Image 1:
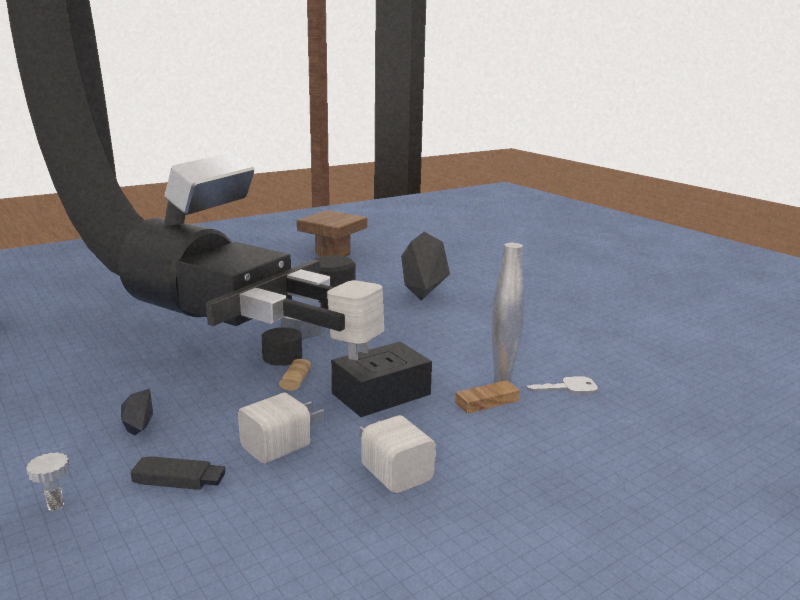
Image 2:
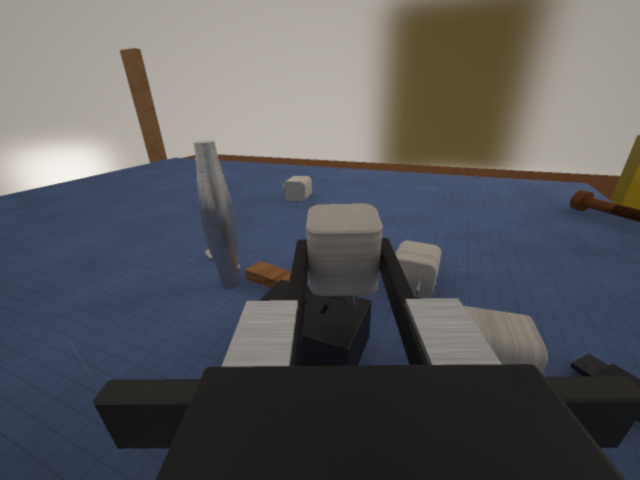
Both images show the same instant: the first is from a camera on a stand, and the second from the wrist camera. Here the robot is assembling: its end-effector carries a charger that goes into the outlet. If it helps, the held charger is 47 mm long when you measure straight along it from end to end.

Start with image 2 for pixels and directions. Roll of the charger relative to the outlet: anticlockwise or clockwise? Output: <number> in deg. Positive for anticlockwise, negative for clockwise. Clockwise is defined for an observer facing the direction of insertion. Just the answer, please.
23.3
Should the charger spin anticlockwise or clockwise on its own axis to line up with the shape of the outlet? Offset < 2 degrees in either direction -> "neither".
Clockwise
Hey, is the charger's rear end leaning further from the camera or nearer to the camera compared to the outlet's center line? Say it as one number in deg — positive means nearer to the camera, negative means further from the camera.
3.8
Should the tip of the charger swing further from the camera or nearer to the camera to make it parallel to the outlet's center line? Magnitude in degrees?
Nearer, 3.8 degrees
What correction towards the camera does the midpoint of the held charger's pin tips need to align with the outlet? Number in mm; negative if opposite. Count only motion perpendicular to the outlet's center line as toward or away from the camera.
-8.3
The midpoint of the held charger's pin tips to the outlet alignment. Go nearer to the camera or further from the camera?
Further
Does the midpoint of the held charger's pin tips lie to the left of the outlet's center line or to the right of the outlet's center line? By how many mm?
Right, 14.6 mm
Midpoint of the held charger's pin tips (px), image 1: [359, 356]
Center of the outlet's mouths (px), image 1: [381, 361]
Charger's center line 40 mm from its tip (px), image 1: [355, 299]
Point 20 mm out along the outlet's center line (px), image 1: [381, 335]
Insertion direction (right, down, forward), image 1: [-0.02, 0.93, 0.36]
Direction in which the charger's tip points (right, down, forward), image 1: [0.03, 0.94, 0.33]
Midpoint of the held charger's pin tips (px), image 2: [342, 303]
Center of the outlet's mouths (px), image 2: [313, 306]
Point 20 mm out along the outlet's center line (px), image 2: [312, 274]
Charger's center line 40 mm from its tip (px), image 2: [342, 231]
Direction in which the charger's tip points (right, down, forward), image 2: [0.03, 0.87, 0.50]
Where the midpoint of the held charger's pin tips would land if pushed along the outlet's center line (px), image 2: [342, 316]
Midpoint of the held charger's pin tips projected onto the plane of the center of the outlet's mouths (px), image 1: [359, 366]
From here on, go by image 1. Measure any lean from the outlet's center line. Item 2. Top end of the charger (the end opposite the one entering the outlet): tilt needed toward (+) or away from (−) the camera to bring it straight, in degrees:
2.3°
